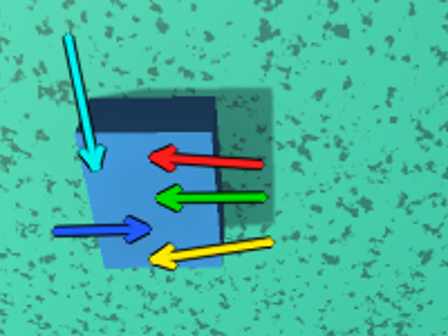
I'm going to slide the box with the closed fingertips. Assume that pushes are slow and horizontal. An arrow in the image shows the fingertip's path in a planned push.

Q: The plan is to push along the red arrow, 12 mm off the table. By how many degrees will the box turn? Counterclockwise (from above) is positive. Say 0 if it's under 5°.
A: 21

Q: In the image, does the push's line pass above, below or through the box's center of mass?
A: Above it

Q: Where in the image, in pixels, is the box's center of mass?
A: [158, 185]

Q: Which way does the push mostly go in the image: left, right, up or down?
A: left

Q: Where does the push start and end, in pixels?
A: From [260, 164] to [154, 157]
